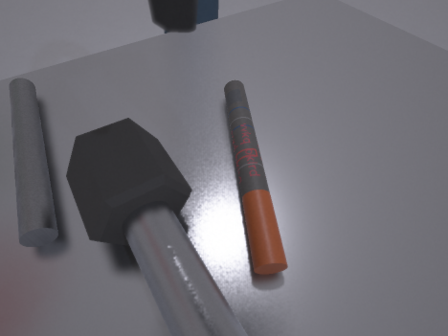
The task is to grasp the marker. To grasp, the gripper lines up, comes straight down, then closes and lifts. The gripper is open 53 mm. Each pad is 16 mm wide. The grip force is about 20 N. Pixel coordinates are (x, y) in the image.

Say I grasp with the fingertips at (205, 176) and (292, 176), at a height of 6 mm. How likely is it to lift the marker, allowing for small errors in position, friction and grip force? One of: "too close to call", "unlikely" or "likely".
likely
